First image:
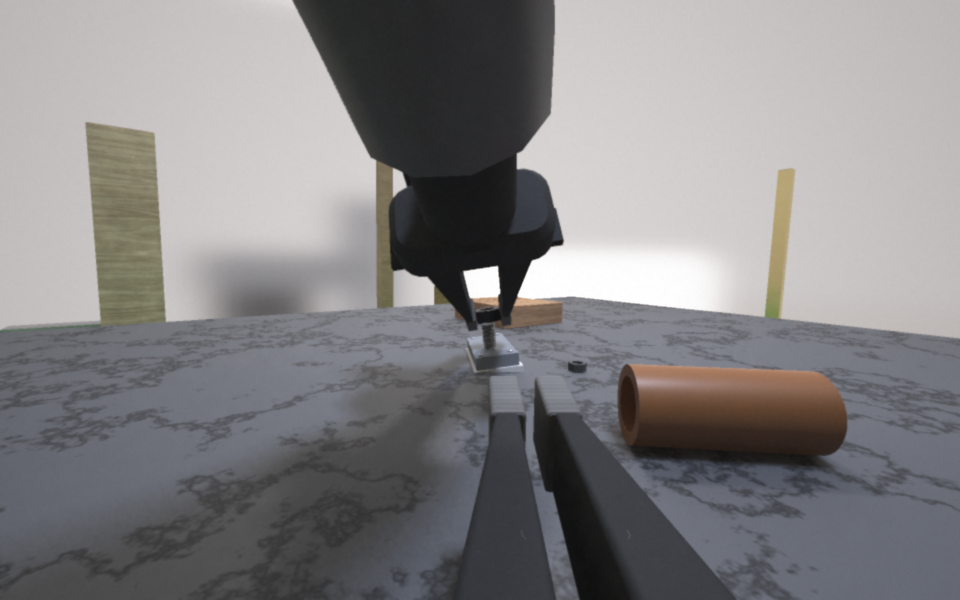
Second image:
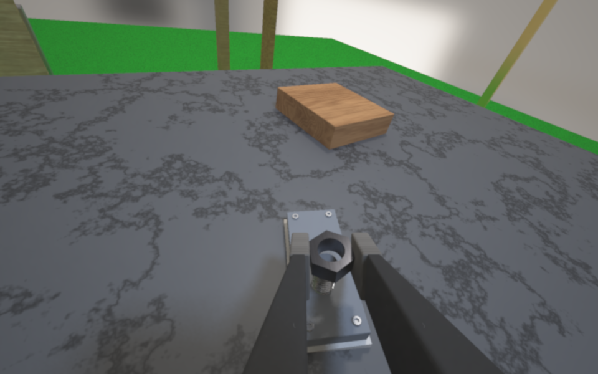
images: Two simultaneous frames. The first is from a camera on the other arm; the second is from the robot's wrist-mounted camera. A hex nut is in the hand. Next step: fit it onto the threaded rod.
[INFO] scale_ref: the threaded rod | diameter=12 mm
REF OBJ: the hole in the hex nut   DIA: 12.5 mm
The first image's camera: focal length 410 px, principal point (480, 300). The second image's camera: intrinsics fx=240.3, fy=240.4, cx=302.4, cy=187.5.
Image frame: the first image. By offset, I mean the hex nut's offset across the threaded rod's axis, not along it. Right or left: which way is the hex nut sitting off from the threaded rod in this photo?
right
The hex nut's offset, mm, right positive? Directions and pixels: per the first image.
1 mm
